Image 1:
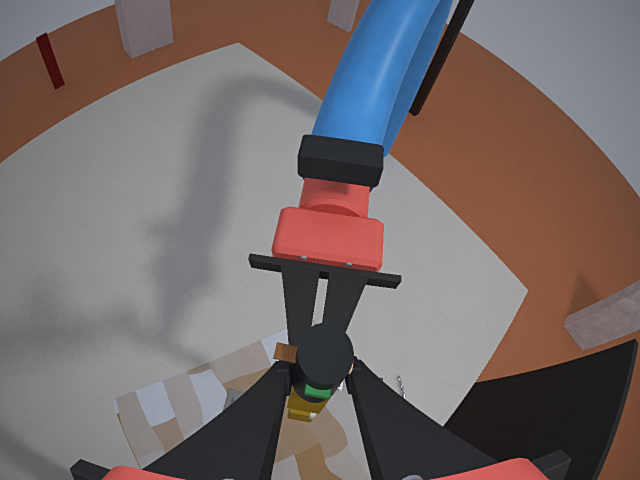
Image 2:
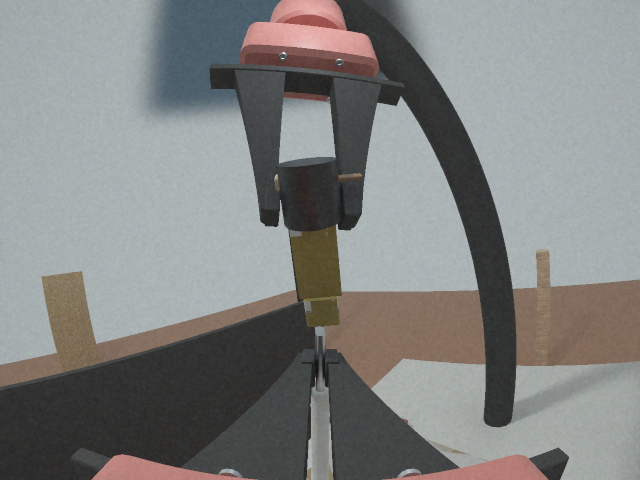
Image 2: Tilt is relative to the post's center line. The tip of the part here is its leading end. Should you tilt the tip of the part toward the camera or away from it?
toward
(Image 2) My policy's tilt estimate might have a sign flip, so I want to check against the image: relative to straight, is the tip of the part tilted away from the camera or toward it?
The tip is tilted away from the camera.
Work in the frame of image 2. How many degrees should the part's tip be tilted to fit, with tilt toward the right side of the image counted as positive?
-6°
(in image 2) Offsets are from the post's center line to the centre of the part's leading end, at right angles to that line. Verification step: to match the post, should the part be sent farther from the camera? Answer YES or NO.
NO
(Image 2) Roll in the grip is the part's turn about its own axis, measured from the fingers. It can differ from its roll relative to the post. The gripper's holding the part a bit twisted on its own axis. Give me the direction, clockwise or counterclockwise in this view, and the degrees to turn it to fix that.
Counterclockwise, 8°
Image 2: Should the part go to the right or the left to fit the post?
It should go to the left.
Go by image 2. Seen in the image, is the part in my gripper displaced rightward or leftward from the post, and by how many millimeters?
Rightward, 1.7 mm
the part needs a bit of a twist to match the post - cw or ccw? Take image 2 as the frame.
ccw
